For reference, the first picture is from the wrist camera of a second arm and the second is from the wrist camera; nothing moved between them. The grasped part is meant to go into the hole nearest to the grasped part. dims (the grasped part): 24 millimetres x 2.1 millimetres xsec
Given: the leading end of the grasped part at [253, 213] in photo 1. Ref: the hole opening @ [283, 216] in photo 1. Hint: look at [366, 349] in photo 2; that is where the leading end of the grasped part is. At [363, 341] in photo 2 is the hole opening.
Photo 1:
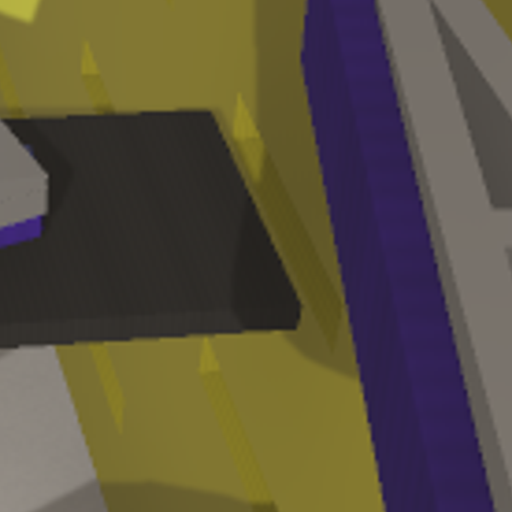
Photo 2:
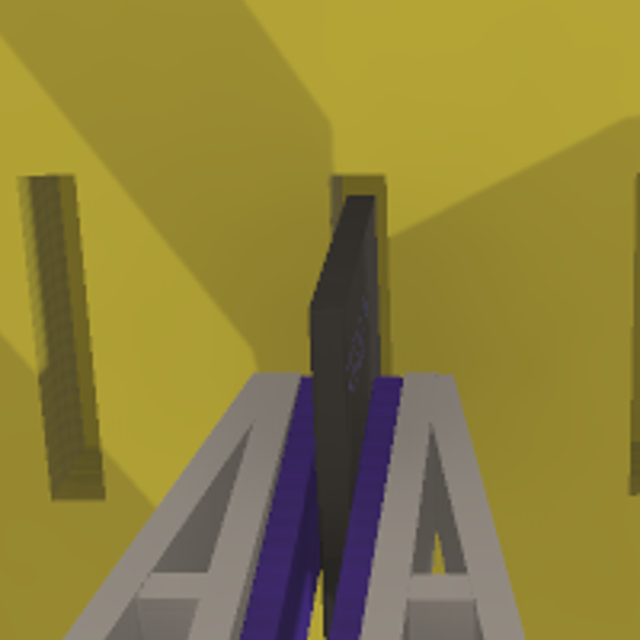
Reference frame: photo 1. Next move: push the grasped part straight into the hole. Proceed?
Yes. It's lined up and straight, so slide it straight in.
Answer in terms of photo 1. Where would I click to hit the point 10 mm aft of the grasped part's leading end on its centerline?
[117, 220]
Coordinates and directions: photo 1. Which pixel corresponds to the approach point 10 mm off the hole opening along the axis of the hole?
[148, 224]
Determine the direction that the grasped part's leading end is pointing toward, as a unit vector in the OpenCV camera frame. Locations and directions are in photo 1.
[0.99, -0.05, 0.16]
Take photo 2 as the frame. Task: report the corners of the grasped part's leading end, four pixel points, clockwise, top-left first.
[347, 194], [375, 193], [385, 494], [358, 495]
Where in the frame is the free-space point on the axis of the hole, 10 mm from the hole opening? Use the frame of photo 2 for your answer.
[354, 381]
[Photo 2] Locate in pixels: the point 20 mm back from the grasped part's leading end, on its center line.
[348, 437]
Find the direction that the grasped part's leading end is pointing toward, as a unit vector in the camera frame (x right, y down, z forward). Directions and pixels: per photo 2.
[-0.04, -0.36, 0.93]
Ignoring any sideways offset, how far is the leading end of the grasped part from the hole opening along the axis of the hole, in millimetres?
2.3 mm
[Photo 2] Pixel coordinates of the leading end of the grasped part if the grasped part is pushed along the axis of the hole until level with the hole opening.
[368, 340]
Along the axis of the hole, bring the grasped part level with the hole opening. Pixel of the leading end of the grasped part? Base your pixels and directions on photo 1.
[283, 211]
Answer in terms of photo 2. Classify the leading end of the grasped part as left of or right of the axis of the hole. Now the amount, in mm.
0.4 mm right
